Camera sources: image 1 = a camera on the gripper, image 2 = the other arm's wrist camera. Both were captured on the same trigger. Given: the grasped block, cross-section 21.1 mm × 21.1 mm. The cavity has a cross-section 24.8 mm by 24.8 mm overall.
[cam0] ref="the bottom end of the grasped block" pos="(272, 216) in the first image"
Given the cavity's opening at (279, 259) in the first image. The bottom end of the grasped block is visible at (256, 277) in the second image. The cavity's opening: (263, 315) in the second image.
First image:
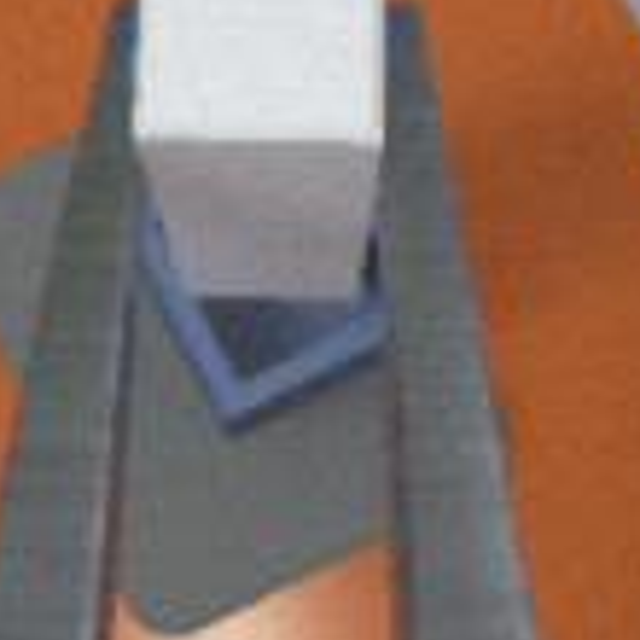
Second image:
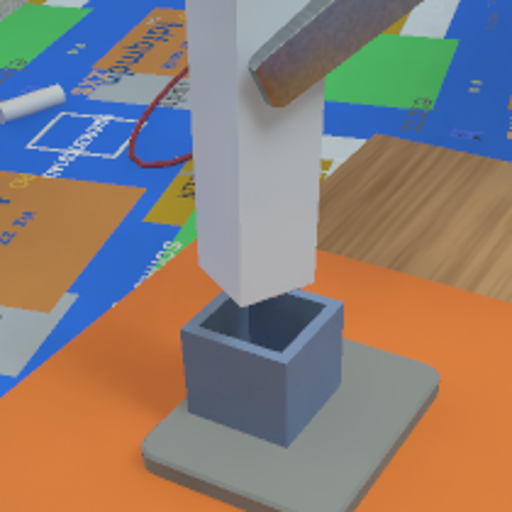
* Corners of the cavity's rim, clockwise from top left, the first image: (153, 219), (319, 138), (407, 299), (239, 384)
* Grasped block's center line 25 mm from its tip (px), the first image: (269, 165)
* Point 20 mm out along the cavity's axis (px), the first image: (285, 224)
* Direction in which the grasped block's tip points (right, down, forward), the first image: [-0.01, 0.39, 0.92]
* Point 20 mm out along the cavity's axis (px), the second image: (261, 245)
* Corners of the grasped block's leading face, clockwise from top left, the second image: (204, 269), (268, 249), (308, 285), (242, 307)
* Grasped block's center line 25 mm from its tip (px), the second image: (256, 182)
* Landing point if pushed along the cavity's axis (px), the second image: (257, 321)
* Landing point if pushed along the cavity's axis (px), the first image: (269, 239)
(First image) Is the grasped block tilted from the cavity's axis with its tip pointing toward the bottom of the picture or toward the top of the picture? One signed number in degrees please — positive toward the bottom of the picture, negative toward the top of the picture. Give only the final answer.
0
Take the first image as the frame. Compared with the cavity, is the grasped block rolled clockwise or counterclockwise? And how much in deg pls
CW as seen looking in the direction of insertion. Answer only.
Clockwise, 29°
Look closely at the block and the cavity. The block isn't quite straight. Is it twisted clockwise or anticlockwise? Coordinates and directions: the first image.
clockwise
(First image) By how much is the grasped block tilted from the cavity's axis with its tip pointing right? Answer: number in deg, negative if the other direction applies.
2
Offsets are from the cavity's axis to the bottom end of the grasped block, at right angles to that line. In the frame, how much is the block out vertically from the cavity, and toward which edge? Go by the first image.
3 mm, toward the top edge
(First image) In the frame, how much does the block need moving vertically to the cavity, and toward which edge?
3 mm, toward the bottom edge
